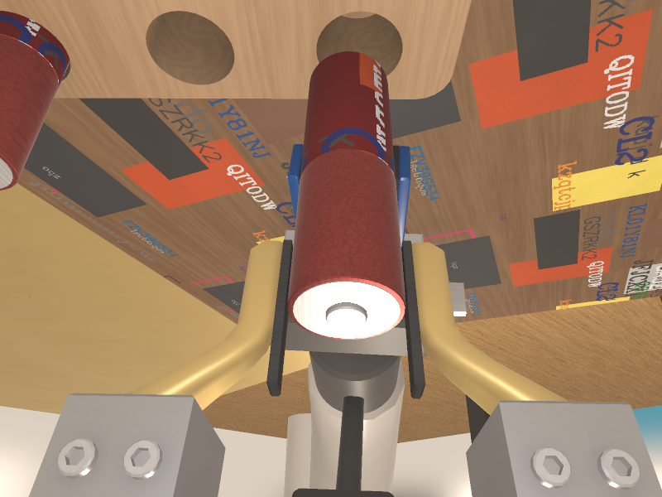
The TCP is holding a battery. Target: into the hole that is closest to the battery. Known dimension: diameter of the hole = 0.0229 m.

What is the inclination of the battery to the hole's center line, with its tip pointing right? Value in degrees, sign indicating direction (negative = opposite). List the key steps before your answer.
Tip at [348, 87]
50 mm back along its center line: [347, 227]
If it were straight, that would be at [349, 248]
The difference has a component of 1.5 px left
At about 4.78 px/mm, that's 1.5 / 4.78 = 0.3 mm
Its back end leans asin(0.3 / 50) = 0° that way
=> 0
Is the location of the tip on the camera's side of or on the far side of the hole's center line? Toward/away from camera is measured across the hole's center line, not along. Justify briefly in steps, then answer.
Tip at [348, 87], hole at [359, 51]
Gap along the axis ≈ 7.2 mm
Pushed straight in, it lands at [348, 69]
Its miss has a component of 17.7 px away from the camera
Scale that way ≈ 3.11 px/mm
Offset = 17.7 / 3.11 = 5.7 mm
=> far side
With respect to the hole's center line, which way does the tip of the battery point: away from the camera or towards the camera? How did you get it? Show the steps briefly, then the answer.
Tip at [348, 87]
50 mm back along its center line: [347, 227]
If it were straight, that would be at [349, 248]
The difference has a component of 18.6 px towards the camera
At about 2.51 px/mm, that's 18.6 / 2.51 = 7.4 mm
Its back end leans asin(7.4 / 50) = 9° that way, so its tip points away from the camera
=> away
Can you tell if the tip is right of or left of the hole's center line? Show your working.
Tip at [348, 87], hole at [359, 51]
Gap along the axis ≈ 7.2 mm
Pushed straight in, it lands at [348, 69]
Its miss has a component of 11.0 px left
Scale that way ≈ 3.7 px/mm
Offset = 11.0 / 3.7 = 3.0 mm
=> left
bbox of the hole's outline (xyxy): [316, 11, 402, 85]
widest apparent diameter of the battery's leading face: 78 px
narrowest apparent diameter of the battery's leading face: 69 px
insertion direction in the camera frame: [0.01, -0.86, 0.51]
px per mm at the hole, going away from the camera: 3.2
